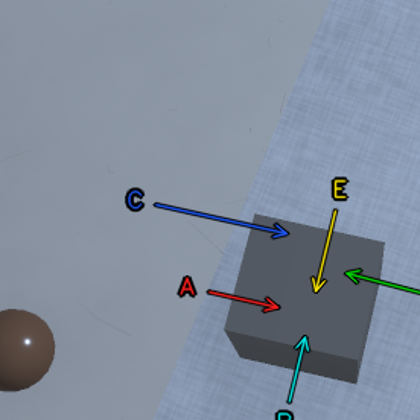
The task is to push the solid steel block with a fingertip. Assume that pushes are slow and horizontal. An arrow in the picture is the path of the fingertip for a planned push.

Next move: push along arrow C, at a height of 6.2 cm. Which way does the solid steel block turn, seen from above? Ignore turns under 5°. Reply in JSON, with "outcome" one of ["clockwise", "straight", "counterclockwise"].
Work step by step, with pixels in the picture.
The push goes from [155, 204] to [286, 233].
In the picture, it goes mostly right.
The center of mass is at [308, 303]. Projected to the push's height, it's at [306, 290].
The push's line passes above the center of mass.
Pushing right, above the center of mass, turns it clockwise.
Answer: {"outcome": "clockwise"}
